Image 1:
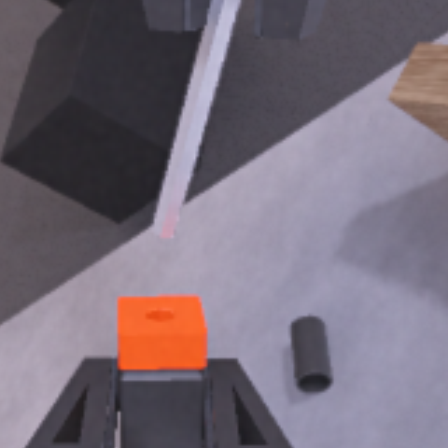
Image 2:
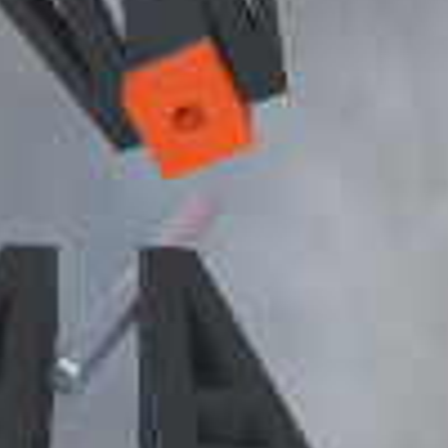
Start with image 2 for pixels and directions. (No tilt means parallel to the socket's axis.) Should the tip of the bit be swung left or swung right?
It should be swung left.
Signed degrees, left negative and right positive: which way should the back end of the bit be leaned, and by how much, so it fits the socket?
+16°
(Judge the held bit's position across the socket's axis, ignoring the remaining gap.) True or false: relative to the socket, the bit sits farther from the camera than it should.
True
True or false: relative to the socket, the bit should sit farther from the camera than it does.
False
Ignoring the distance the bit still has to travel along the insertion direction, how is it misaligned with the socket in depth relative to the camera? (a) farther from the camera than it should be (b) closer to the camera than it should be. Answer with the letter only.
a
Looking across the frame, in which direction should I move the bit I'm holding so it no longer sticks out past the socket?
To the left.
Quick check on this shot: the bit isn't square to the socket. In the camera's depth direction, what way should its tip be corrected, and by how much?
Toward the camera, 14°
